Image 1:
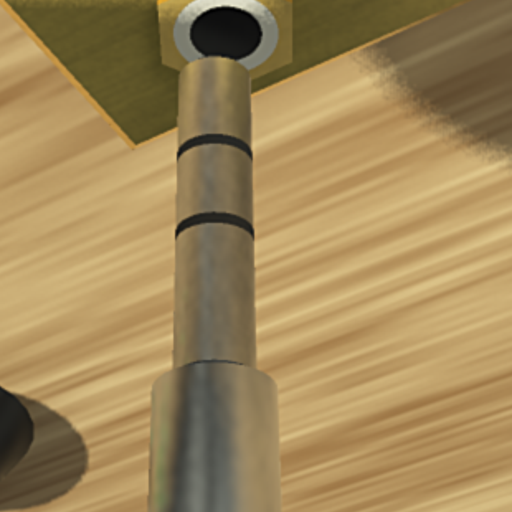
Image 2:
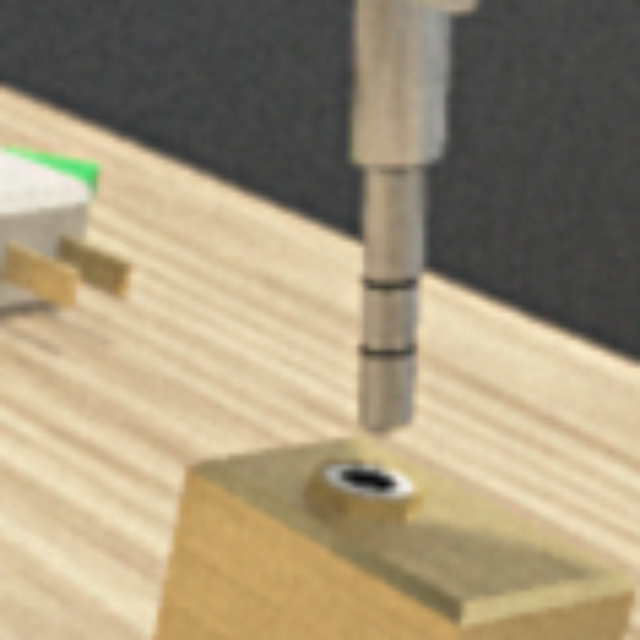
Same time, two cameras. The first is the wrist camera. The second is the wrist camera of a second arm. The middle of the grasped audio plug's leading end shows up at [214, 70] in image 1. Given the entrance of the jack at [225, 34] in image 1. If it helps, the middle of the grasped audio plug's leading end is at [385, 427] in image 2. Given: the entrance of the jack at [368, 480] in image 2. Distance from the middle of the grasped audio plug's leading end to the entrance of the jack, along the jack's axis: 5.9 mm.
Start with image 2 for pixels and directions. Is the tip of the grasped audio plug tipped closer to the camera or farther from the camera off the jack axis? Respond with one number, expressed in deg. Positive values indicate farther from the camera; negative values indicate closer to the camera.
4
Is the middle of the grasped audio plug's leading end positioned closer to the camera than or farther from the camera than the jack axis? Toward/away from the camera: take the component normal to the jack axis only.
farther
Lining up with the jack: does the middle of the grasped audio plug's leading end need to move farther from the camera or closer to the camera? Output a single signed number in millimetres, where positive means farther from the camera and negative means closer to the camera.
-1
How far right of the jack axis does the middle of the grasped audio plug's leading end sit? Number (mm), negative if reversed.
0
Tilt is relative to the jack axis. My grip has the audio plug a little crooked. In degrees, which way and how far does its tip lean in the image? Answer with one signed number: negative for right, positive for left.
-11°
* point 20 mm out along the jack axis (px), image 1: [223, 192]
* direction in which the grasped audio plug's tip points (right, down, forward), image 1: [0.00, -0.77, 0.64]
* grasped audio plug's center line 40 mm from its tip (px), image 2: [401, 54]
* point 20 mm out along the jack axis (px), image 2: [410, 304]
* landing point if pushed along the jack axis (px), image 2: [372, 477]
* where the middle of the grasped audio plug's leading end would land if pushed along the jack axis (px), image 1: [215, 28]
